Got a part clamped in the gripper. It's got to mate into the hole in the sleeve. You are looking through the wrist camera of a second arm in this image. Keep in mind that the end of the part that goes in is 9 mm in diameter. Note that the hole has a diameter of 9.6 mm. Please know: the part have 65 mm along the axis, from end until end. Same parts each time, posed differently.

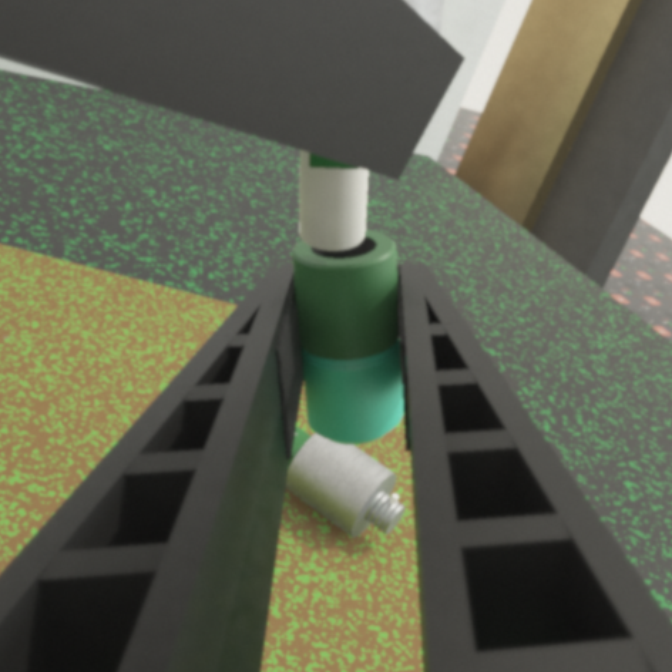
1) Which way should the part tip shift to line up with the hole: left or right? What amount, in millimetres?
2 mm right

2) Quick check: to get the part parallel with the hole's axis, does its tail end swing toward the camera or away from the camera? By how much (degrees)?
7° away

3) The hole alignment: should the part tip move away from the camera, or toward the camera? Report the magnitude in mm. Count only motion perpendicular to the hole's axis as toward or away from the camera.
4 mm away
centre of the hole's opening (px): (344, 246)
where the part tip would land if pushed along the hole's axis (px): (333, 258)
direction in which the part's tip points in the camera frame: [-0.10, 0.88, 0.47]

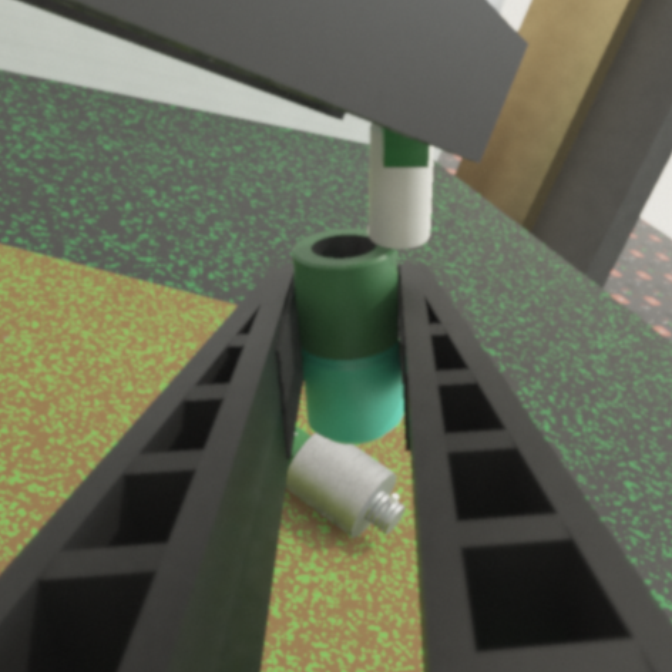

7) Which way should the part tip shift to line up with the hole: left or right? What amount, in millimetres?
8 mm left

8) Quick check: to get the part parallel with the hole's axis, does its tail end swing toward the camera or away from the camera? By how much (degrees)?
4° away

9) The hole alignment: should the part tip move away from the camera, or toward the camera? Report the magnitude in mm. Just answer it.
1 mm toward
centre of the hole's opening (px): (344, 246)
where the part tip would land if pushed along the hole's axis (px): (398, 239)
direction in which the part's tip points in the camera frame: [-0.06, 0.90, 0.42]

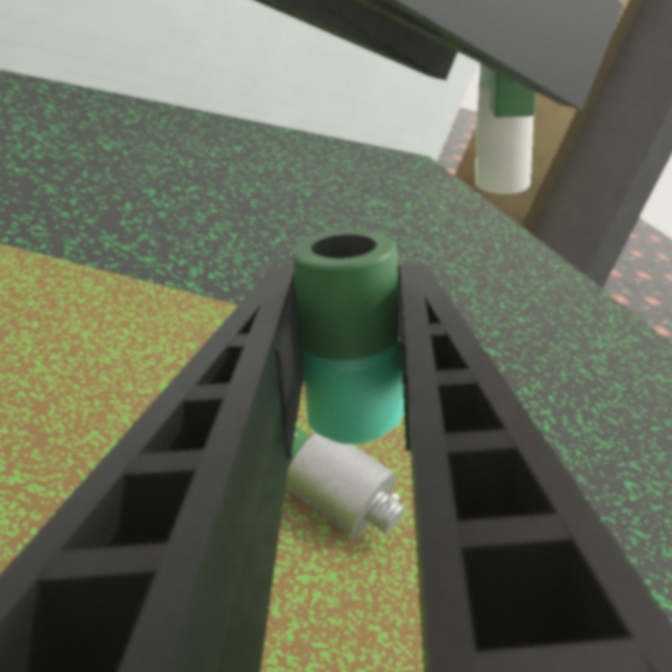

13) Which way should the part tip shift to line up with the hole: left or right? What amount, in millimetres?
25 mm left

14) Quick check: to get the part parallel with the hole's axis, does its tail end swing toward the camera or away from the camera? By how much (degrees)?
2° away

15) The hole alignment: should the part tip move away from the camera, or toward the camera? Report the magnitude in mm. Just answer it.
19 mm toward
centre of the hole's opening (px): (344, 246)
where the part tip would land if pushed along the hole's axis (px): (502, 198)
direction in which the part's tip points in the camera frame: [-0.02, 0.91, 0.40]

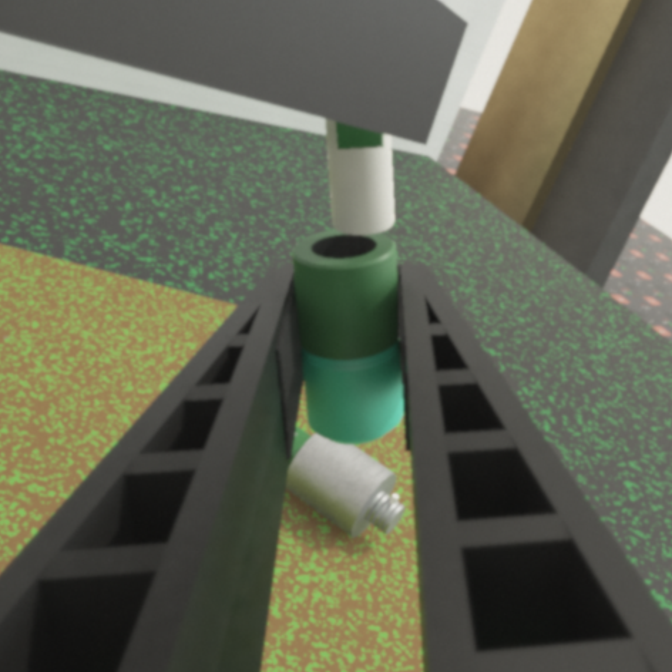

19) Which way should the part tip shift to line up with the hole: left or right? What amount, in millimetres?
3 mm left

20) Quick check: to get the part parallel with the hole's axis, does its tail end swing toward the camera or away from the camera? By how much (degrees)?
0°

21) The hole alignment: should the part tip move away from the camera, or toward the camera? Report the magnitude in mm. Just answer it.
2 mm toward
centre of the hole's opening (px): (344, 246)
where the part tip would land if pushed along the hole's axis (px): (364, 240)
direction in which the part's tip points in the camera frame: [0.01, 0.93, 0.38]

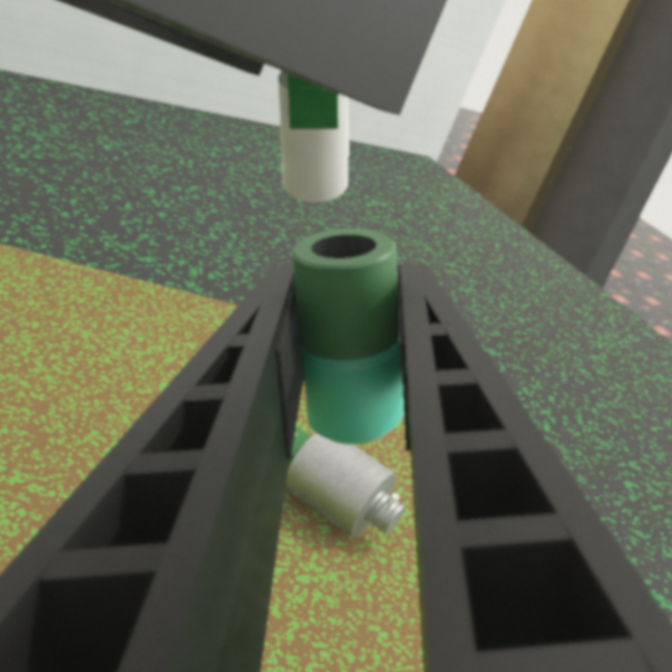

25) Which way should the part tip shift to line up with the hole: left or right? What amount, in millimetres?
3 mm right

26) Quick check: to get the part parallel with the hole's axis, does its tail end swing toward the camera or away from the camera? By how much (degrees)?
16° away
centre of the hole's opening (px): (344, 246)
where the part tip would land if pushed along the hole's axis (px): (320, 246)
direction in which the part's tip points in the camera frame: [-0.09, 0.79, 0.61]
